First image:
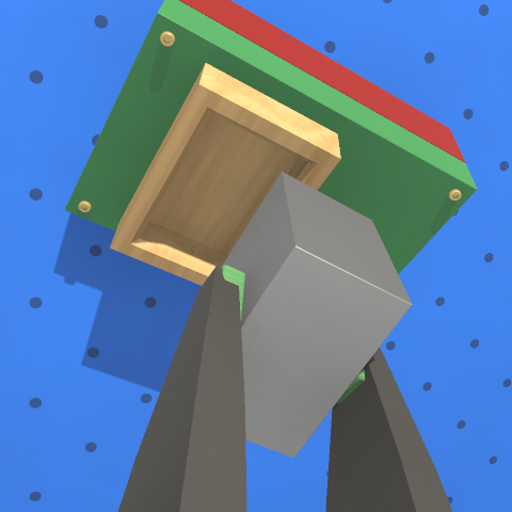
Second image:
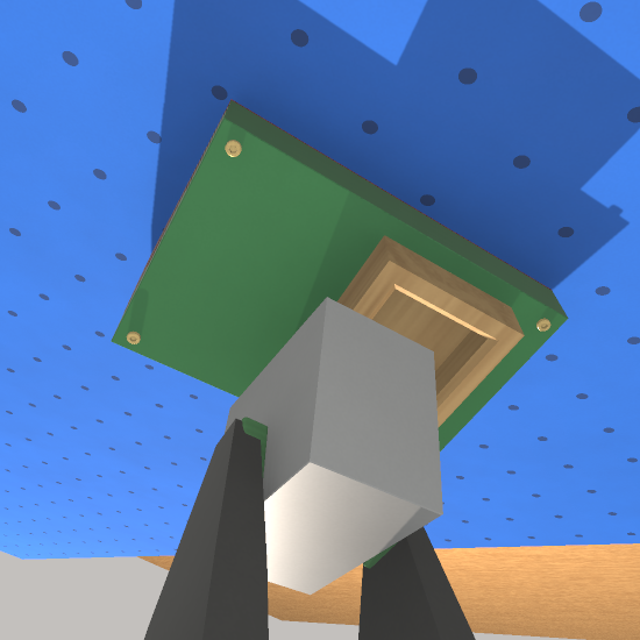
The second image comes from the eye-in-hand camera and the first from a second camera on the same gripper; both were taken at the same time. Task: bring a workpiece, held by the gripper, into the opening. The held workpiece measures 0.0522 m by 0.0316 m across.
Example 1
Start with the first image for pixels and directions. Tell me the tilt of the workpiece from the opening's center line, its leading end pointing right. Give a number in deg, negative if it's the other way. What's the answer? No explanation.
-3

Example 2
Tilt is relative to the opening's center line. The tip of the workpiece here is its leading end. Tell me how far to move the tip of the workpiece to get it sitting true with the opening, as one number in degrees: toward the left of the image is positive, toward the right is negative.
-3°

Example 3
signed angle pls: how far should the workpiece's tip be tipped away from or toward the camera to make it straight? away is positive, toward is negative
-12°

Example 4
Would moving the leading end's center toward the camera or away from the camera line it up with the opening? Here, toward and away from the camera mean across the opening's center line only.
Toward

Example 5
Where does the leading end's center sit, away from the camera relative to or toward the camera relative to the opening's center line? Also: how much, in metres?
Away, 0.0098 m

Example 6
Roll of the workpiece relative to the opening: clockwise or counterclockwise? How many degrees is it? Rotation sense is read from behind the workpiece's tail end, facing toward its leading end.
Clockwise, 1°
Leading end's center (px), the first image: [281, 265]
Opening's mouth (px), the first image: [219, 205]
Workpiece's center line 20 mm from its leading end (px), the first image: [286, 301]
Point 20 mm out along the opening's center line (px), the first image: [212, 246]
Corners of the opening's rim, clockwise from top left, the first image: [210, 116], [308, 165], [227, 279], [138, 242]
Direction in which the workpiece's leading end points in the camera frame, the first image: [-0.10, -0.39, 0.91]
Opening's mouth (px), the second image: [390, 382]
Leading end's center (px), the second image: [325, 380]
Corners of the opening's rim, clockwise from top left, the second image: [396, 292], [489, 342], [385, 458], [298, 420]
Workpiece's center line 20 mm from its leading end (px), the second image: [319, 442]
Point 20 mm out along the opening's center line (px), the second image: [396, 428]
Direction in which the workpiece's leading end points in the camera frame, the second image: [0.07, -0.72, 0.69]
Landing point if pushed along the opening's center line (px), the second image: [325, 349]
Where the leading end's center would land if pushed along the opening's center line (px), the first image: [282, 235]

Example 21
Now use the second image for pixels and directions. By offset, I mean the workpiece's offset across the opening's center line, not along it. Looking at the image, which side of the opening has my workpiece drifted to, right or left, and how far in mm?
Left, 18.1 mm
